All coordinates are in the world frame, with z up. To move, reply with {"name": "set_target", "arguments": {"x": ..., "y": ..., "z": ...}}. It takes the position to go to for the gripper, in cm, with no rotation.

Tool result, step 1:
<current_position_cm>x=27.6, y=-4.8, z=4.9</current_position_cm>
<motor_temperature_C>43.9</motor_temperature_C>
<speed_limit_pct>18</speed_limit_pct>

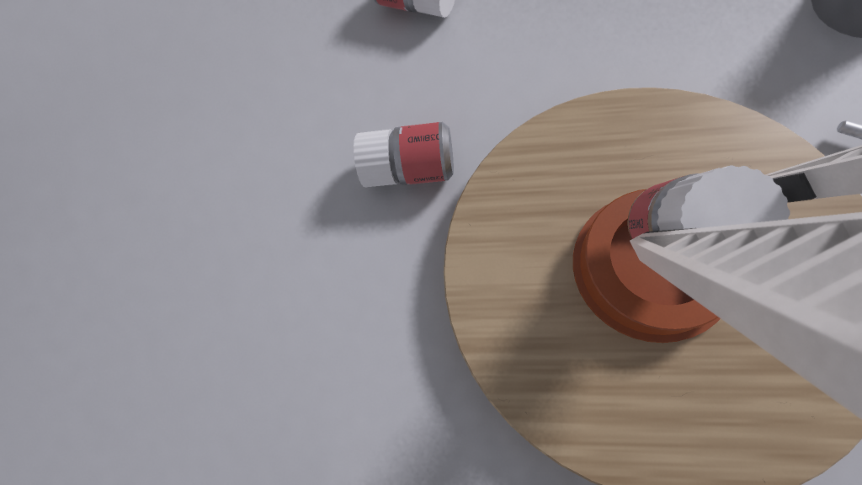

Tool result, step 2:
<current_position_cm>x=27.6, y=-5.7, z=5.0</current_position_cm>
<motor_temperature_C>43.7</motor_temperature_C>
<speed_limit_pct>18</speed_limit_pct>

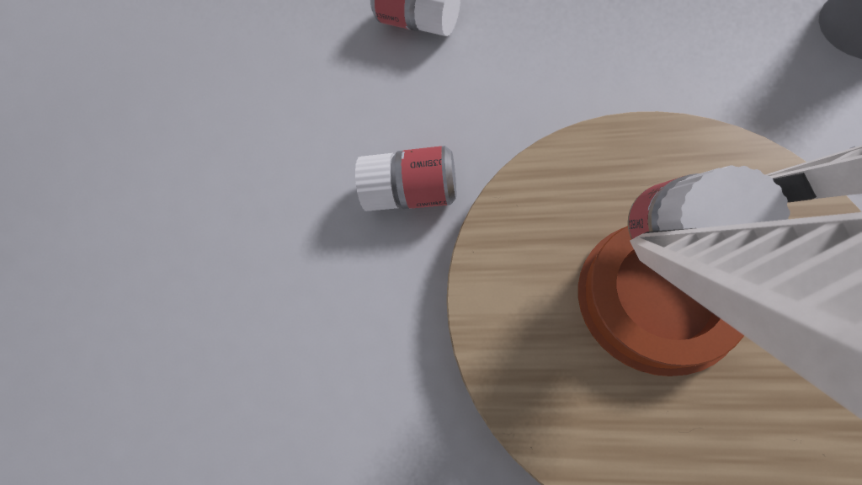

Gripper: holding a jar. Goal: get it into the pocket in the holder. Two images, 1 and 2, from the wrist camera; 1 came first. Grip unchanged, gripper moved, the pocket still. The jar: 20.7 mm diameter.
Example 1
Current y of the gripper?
-5.7

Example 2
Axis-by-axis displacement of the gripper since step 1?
x=0.0, y=-0.9, z=0.1

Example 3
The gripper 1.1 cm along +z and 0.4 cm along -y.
{"name": "set_target", "arguments": {"x": 27.6, "y": -6.1, "z": 6.1}}
